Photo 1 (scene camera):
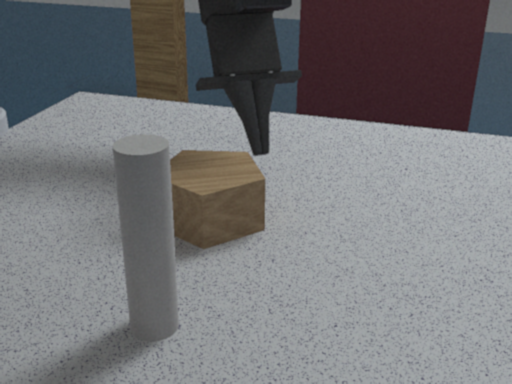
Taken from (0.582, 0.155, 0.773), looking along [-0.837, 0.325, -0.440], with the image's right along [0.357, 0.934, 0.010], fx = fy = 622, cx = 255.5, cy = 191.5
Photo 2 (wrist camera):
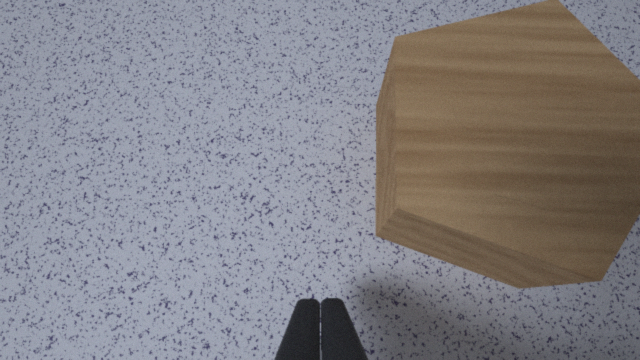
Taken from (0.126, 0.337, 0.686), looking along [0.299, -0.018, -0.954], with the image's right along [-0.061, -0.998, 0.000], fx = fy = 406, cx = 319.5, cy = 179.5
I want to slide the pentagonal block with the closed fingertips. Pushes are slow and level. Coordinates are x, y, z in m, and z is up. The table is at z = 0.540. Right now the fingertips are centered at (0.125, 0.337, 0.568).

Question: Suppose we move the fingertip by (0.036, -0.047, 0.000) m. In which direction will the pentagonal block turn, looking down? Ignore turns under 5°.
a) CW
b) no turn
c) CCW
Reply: b
